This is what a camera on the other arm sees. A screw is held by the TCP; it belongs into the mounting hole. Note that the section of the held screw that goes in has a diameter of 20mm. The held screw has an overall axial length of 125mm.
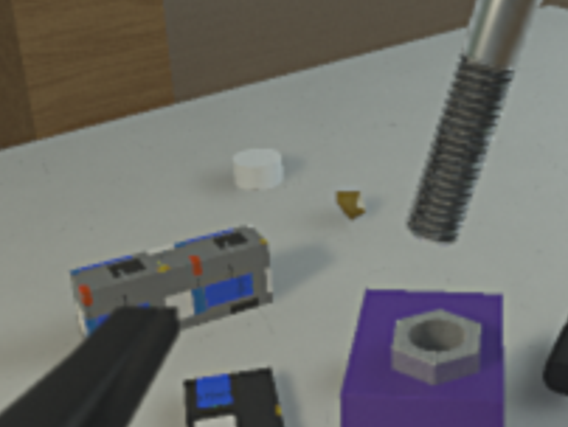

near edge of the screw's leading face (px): (431, 243)
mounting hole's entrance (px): (437, 335)
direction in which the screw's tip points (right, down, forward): [-0.28, 0.89, 0.35]
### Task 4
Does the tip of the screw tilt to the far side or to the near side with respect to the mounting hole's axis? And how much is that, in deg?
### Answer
3 degrees to the near side
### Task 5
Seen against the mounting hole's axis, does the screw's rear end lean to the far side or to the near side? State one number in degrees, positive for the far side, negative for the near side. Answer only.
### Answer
3
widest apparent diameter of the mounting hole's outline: 58 px
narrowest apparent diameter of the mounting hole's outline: 33 px
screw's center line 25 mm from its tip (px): (452, 168)
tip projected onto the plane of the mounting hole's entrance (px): (430, 331)
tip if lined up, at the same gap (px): (437, 235)
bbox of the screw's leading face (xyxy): [406, 220, 455, 245]
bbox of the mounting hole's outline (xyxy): [407, 319, 466, 351]
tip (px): (430, 232)
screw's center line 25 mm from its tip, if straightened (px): (431, 167)
